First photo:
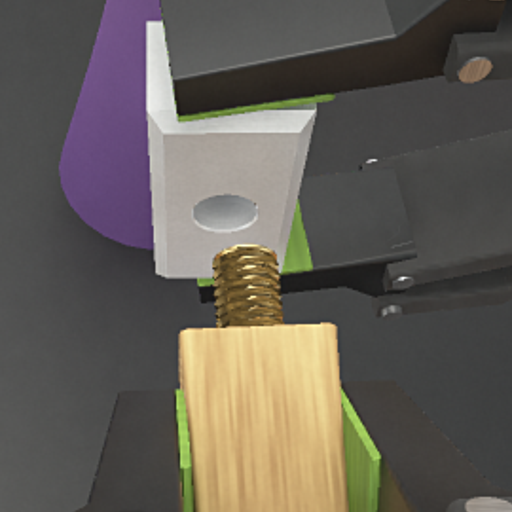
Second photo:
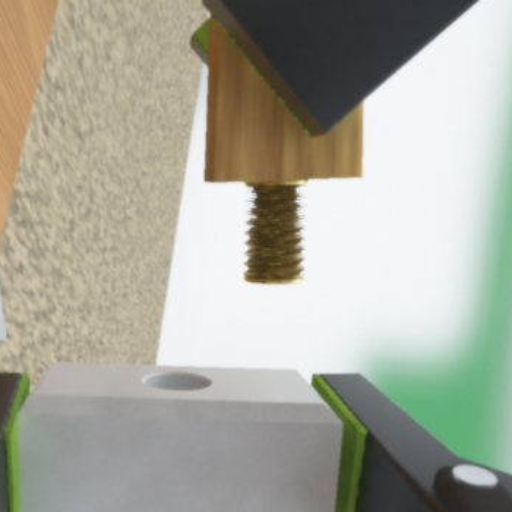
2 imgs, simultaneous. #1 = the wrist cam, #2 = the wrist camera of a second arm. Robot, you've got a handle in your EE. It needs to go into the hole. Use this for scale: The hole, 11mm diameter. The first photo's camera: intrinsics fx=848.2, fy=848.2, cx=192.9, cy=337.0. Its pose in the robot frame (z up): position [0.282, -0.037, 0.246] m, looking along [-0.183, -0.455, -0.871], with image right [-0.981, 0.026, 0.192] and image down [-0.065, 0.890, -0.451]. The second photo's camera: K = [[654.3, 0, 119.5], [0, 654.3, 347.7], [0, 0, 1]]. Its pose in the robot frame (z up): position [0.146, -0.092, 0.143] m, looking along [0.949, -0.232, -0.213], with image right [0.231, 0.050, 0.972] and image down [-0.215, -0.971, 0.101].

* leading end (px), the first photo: (244, 258)
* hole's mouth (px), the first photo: (225, 214)
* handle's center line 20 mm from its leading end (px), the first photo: (255, 385)
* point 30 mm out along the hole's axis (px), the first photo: (231, 374)
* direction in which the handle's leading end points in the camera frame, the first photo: [-0.05, -0.92, 0.38]
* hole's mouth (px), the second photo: (177, 380)
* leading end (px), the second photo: (273, 280)
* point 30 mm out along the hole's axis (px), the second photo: (184, 197)
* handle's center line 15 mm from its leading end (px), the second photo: (275, 183)
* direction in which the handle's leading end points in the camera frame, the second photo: [0.04, 0.97, 0.25]
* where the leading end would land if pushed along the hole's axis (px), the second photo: (266, 386)
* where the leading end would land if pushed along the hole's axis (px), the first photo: (239, 162)

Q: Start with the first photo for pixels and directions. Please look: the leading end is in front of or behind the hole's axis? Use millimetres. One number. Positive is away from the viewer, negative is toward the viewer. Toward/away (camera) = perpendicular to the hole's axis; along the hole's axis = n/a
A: -14.3

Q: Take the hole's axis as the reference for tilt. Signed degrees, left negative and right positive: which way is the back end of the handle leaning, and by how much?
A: +2°

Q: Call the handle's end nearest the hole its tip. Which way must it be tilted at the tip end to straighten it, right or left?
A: right

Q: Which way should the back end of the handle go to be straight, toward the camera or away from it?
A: Toward the camera, by 3°.
